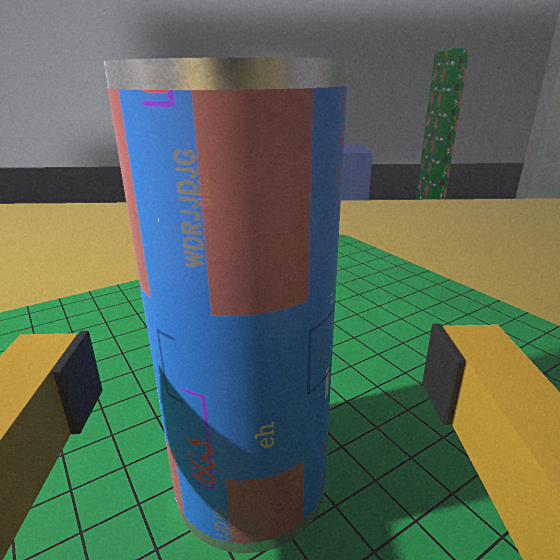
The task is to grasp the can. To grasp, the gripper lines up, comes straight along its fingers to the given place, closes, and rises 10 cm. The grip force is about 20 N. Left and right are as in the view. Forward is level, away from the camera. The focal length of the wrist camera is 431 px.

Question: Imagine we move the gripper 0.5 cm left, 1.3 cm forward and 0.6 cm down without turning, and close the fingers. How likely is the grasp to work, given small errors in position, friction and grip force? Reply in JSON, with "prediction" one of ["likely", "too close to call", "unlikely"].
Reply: {"prediction": "likely"}

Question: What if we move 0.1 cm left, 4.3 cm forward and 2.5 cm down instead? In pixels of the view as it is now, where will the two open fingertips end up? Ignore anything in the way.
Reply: (152, 346) and (379, 341)

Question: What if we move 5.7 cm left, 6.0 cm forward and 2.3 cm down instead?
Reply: (23, 317) and (231, 313)
